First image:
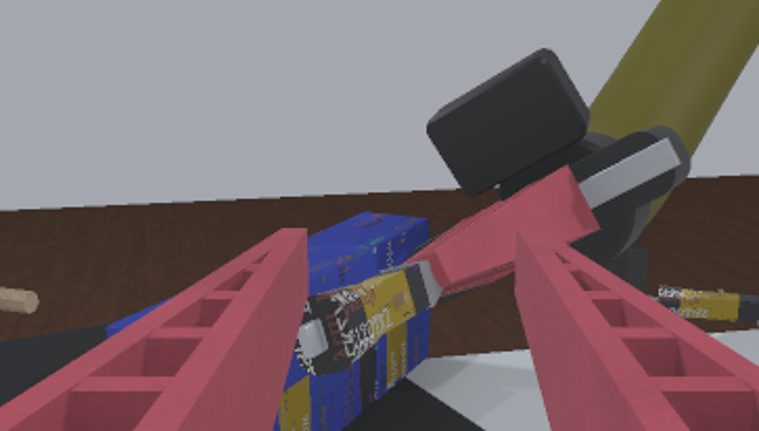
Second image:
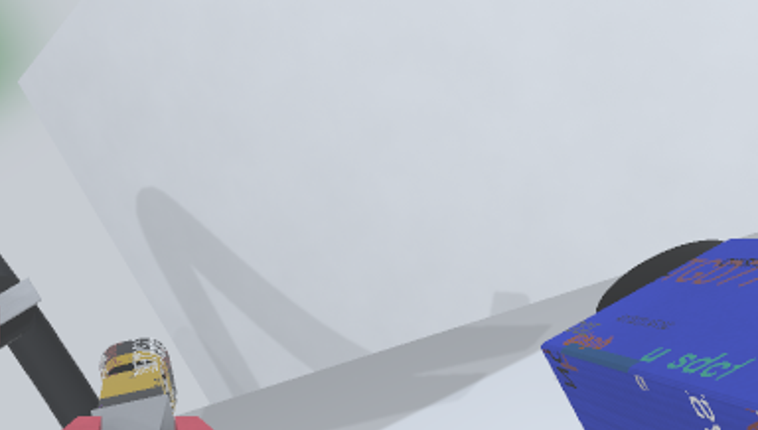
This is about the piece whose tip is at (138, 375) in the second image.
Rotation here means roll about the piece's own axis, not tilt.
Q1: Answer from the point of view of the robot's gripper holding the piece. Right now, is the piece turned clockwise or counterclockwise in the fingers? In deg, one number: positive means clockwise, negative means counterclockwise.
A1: -13
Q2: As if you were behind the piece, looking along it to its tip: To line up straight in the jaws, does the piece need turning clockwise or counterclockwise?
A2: clockwise
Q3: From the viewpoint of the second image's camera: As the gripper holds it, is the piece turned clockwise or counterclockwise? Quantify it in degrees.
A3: counterclockwise, 13°
